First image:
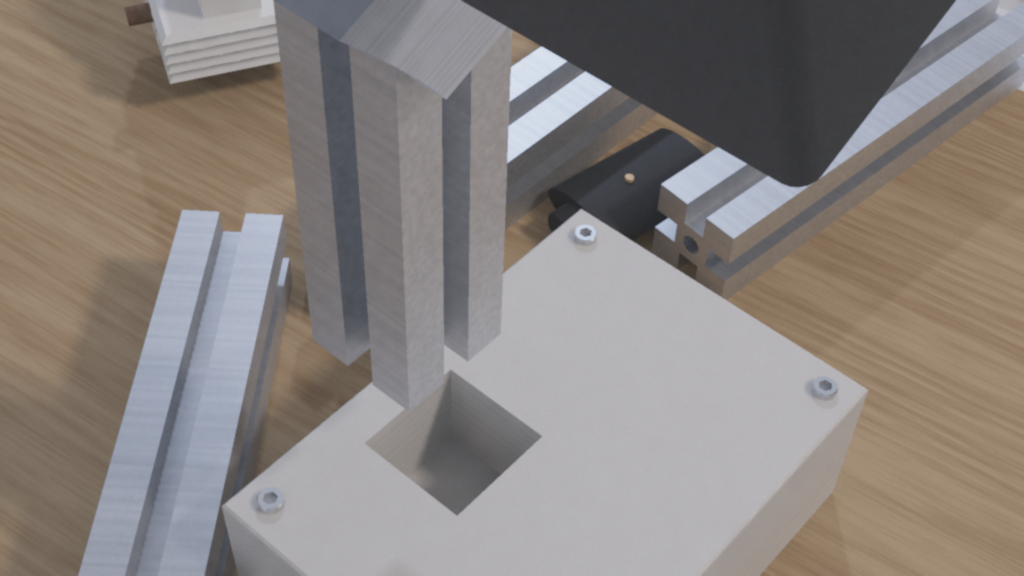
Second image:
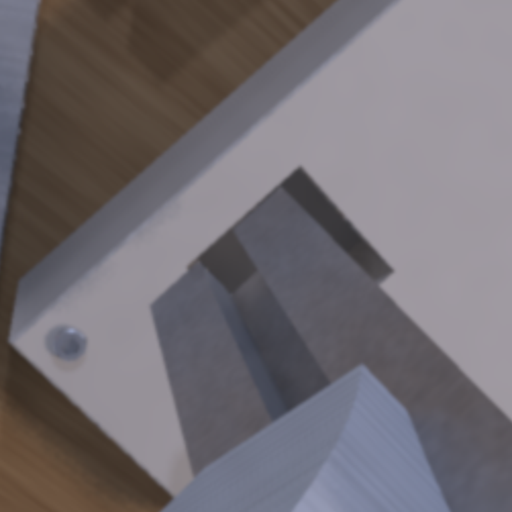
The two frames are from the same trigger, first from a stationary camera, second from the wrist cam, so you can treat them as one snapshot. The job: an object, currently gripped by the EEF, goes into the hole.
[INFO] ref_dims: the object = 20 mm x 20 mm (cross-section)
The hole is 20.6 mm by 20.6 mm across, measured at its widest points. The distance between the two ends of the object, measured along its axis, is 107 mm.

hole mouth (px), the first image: [453, 439]
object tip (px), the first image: [407, 336]
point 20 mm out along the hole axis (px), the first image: [452, 364]
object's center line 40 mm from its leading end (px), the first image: [399, 139]
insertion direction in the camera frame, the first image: [-0.03, 0.65, 0.76]
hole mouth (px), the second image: [292, 269]
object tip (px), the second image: [273, 305]
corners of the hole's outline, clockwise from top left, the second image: [185, 267], [300, 165], [394, 271], [285, 370]
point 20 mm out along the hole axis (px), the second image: [321, 310]
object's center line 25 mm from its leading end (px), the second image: [316, 375]
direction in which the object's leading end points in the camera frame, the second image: [-0.28, -0.18, 0.94]
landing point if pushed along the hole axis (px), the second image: [244, 255]
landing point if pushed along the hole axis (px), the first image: [412, 432]
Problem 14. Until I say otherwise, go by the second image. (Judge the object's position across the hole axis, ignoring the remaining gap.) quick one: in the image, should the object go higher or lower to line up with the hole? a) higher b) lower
b
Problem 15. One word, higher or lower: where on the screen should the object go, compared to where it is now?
lower
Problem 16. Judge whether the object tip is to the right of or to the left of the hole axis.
left
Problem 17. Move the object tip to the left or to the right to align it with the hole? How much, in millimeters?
right, 6.5 mm
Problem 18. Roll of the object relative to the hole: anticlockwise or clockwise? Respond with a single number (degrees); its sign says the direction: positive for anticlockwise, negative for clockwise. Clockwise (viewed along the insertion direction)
0
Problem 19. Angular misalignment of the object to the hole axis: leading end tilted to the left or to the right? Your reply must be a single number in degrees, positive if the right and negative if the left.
-1
